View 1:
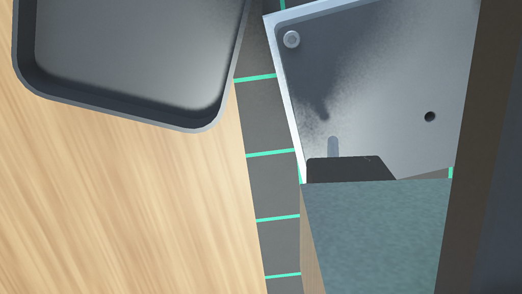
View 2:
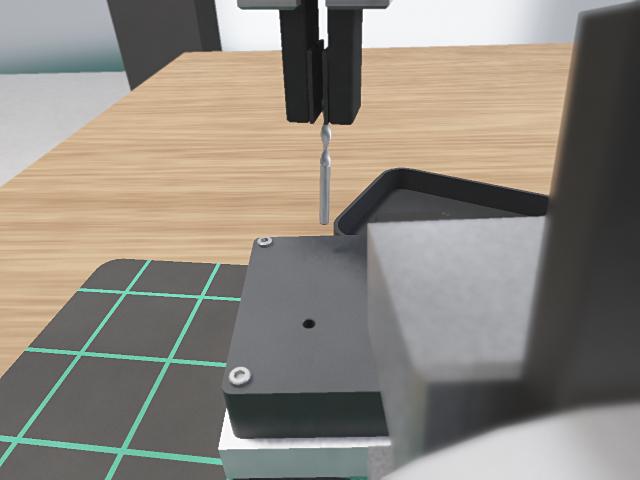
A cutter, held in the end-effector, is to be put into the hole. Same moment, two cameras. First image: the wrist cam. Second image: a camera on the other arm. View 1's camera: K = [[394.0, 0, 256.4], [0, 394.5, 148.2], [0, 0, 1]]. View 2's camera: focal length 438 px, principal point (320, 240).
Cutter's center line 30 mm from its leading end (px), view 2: (325, 152)
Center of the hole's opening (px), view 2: (308, 323)
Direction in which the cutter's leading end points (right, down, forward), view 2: [-0.02, 0.91, 0.41]
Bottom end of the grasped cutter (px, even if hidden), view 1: (332, 140)
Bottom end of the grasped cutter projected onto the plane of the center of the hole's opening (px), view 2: (324, 250)
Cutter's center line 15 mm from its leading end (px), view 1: (333, 154)
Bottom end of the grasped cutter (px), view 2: (324, 223)
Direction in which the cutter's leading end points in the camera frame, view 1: [0.17, -0.37, 0.91]

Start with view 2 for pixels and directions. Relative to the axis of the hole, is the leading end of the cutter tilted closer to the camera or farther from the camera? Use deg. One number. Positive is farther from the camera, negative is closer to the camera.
-9.9

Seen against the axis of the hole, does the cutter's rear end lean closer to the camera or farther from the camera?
Farther
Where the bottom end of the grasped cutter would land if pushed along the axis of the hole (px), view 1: (326, 128)

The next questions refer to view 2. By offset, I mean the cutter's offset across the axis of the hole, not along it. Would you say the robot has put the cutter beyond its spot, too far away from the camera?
Yes

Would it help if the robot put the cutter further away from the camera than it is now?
No
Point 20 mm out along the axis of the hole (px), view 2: (306, 279)
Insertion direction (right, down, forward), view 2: [0.03, 0.83, 0.56]
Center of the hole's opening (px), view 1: (430, 116)
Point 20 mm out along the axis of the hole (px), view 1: (451, 132)

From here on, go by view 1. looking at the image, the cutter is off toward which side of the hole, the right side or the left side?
the left side
